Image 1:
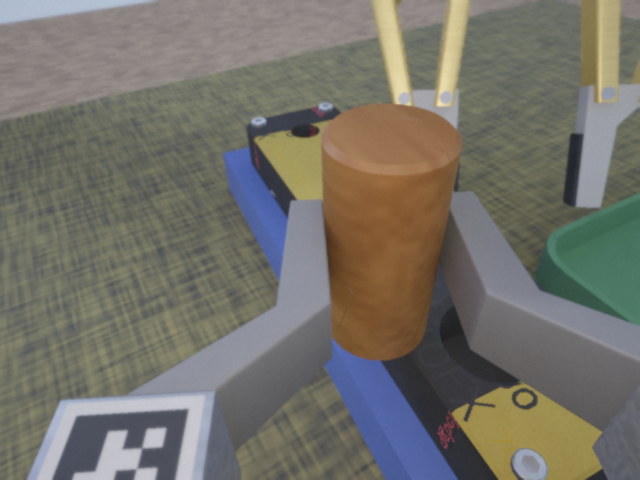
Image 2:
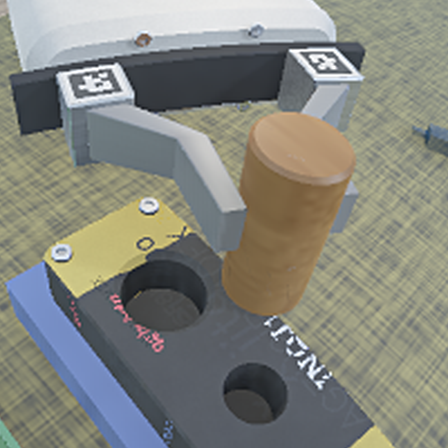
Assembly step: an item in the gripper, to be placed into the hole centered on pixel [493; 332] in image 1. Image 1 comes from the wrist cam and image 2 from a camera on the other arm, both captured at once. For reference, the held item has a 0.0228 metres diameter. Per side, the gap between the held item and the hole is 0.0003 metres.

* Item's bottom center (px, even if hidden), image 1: x=375, y=320
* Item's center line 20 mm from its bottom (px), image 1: x=380, y=258
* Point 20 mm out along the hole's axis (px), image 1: x=514, y=269
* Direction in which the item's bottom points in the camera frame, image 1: [0.02, 0.76, 0.65]
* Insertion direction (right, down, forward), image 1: [0.02, 0.77, 0.64]
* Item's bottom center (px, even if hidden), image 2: x=262, y=282
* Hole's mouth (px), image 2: x=164, y=289
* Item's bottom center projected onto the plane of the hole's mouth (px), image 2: x=261, y=284
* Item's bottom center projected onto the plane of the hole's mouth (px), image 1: x=375, y=323
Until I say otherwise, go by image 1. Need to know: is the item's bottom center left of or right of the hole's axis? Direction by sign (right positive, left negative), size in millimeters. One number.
-26.0
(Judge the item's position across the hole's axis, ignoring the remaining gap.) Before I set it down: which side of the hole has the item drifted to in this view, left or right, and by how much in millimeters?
Left, 26.0 millimeters
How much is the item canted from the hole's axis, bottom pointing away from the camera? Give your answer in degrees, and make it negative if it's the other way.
0
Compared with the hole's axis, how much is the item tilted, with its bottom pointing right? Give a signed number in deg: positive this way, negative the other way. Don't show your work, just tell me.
0
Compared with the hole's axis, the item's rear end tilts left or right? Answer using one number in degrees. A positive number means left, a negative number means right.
0
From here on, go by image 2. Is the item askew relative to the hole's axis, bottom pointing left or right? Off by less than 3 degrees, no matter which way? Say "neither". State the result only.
neither
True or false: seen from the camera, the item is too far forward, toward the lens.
False
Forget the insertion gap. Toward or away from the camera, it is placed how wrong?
Too far away from the camera
